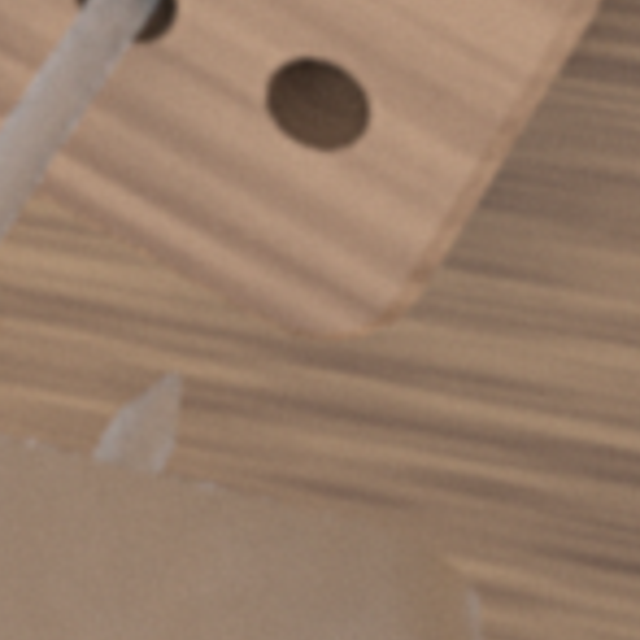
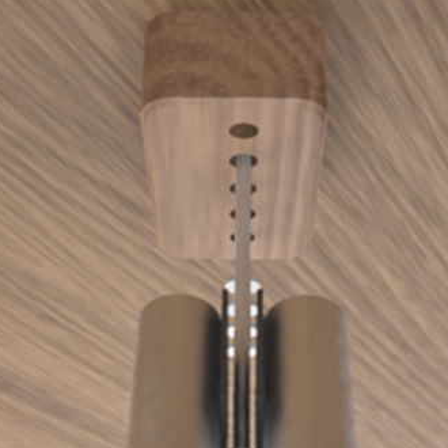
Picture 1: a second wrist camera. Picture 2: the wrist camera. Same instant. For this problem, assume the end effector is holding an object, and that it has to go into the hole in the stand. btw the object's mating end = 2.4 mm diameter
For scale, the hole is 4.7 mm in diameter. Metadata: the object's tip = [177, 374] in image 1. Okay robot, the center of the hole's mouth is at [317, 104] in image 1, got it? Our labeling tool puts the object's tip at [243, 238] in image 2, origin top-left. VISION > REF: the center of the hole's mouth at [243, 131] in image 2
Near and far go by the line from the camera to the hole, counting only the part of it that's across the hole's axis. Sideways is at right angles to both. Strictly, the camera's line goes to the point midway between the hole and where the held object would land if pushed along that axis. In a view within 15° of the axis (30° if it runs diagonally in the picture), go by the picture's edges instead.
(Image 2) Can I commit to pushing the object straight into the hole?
Yes. It's lined up and straight, so slide it straight in.
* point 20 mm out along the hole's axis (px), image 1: [155, 385]
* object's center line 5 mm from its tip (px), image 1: [132, 452]
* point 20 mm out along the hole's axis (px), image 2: [242, 247]
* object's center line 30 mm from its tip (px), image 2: [241, 434]
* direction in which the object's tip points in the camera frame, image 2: [0.01, -0.91, 0.42]
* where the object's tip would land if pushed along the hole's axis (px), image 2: [243, 129]
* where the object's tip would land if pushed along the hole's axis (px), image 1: [328, 110]
